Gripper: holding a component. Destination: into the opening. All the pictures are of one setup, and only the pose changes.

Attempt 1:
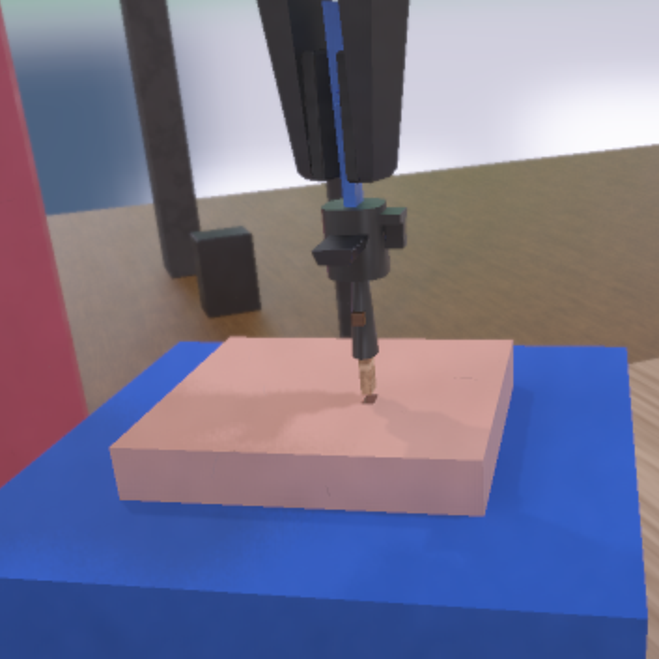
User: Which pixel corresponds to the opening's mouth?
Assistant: (369, 398)
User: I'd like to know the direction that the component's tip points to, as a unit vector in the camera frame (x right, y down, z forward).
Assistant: [0.05, 0.92, 0.40]

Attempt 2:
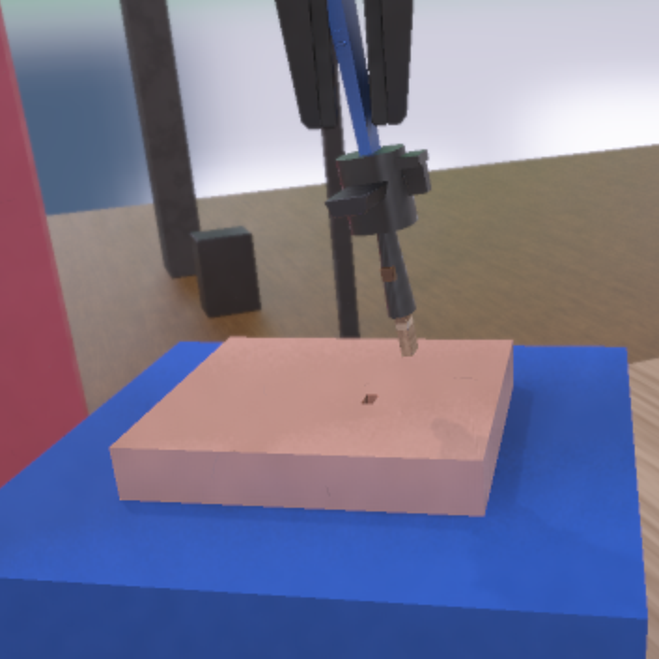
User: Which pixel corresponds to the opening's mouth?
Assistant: (369, 398)
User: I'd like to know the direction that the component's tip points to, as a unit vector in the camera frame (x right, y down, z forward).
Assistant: [0.18, 0.91, 0.38]

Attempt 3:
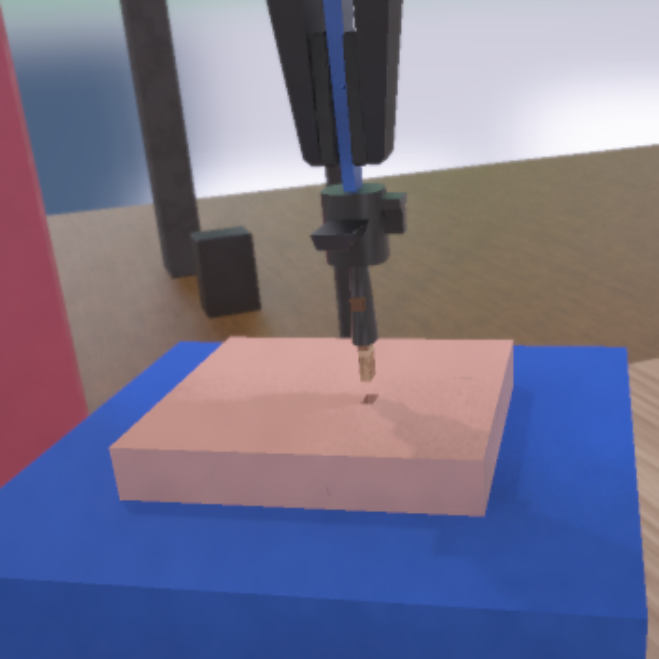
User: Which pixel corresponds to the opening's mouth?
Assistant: (369, 398)
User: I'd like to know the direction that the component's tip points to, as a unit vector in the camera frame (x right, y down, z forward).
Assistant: [0.05, 0.91, 0.40]

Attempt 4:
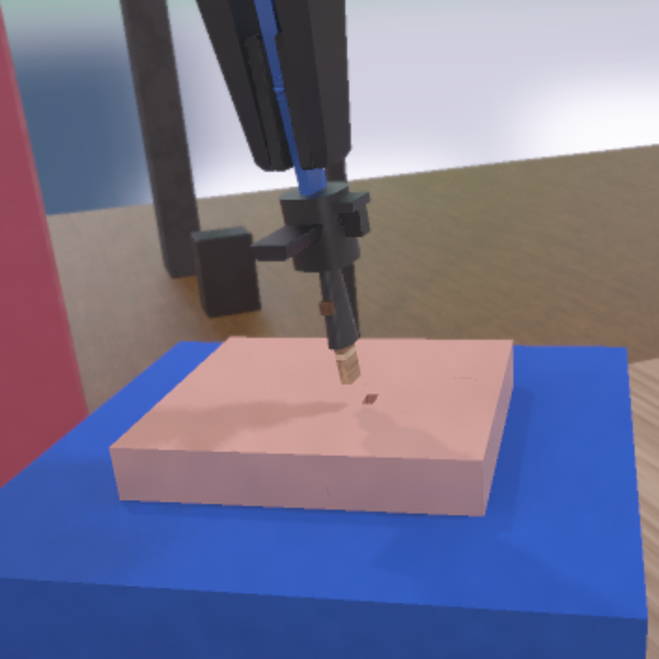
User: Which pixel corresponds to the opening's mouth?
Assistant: (369, 398)
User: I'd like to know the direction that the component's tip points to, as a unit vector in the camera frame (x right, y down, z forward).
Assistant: [0.14, 0.89, 0.44]

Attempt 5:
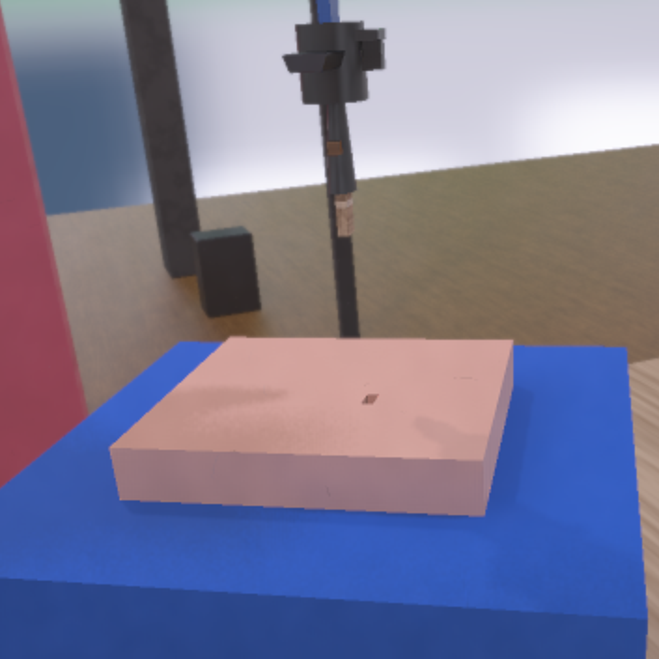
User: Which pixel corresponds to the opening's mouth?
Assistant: (369, 398)
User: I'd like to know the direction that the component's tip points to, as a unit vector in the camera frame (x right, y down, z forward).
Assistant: [0.05, 0.92, 0.39]

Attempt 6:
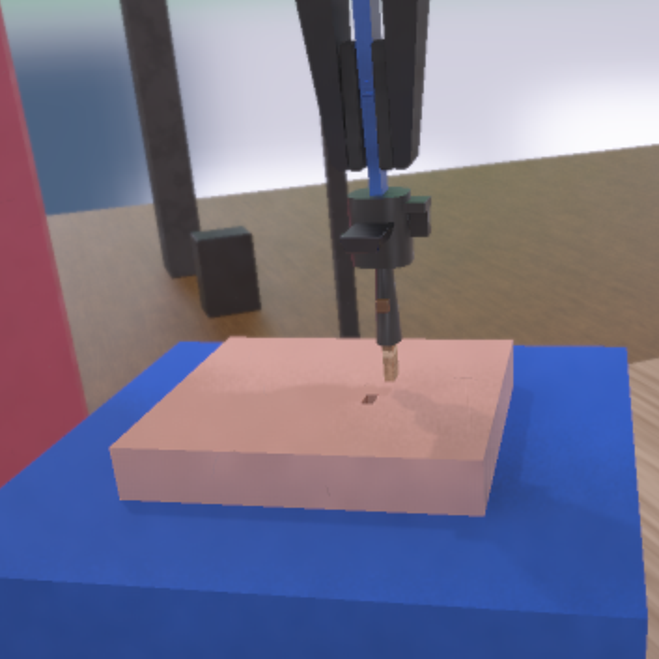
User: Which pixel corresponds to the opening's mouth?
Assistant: (369, 398)
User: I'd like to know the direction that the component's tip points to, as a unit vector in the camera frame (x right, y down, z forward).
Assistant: [0.05, 0.91, 0.40]

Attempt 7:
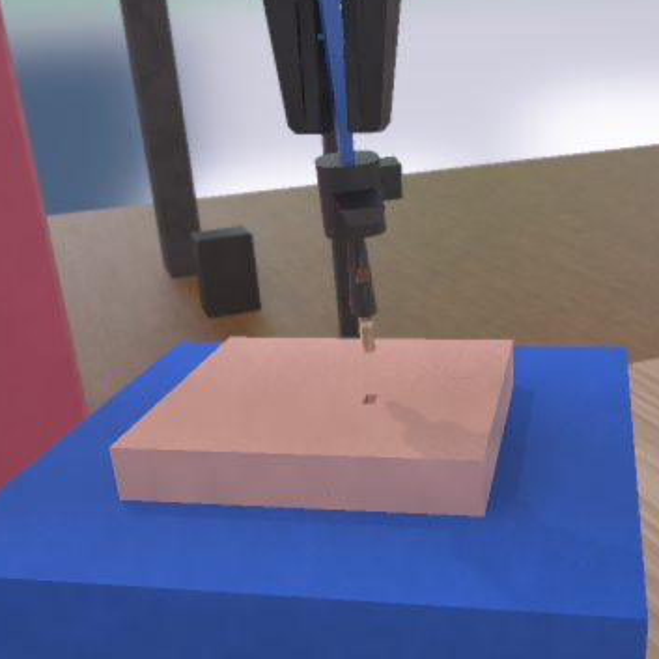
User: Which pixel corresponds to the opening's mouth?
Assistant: (369, 398)
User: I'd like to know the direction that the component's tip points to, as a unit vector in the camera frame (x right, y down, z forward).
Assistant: [0.08, 0.88, 0.48]

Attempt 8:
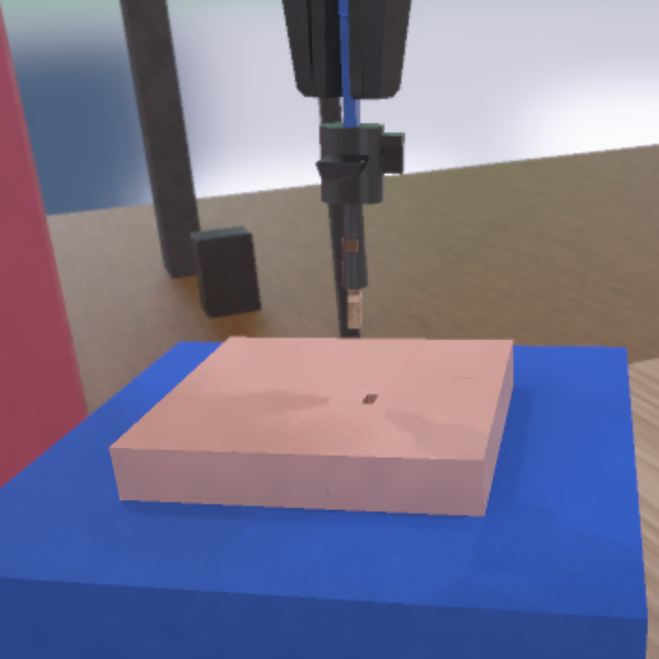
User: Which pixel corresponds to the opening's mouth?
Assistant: (369, 398)
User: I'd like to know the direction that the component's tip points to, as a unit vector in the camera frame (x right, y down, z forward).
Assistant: [-0.01, 0.93, 0.37]
